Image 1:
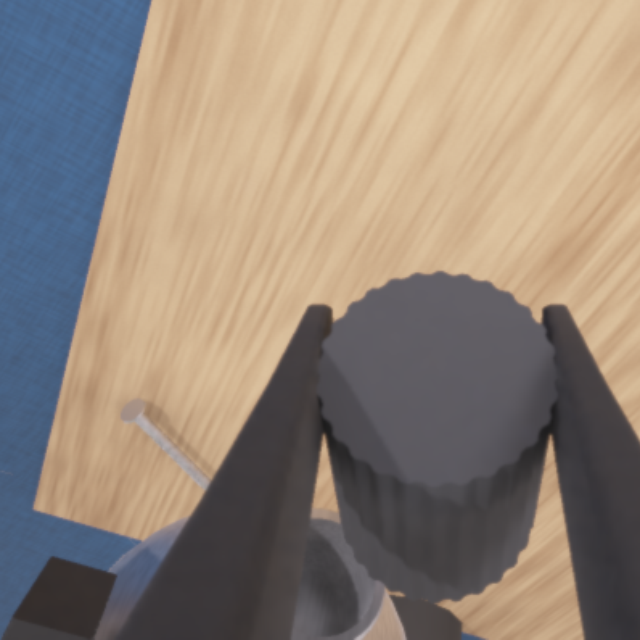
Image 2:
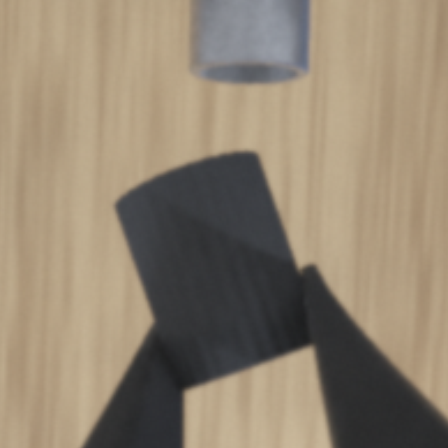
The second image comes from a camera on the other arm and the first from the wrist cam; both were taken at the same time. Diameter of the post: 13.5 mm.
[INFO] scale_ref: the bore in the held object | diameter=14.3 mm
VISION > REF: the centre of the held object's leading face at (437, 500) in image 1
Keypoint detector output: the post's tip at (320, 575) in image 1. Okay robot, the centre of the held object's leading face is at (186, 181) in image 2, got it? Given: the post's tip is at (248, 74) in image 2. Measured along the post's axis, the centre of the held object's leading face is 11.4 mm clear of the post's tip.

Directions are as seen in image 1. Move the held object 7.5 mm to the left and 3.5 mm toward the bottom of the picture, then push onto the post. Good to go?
Not yet. Swing the held object's tail end 21 degrees to the right and 3 degrees toward the top of the picture, pivoting on its leading end. Then make that move, and push it straight on.
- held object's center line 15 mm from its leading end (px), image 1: (437, 421)
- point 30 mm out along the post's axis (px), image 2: (244, 344)
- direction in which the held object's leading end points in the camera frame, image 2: [-0.33, -0.94, 0.00]
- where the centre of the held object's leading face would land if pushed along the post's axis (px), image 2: (187, 81)
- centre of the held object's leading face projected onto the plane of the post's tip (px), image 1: (396, 551)
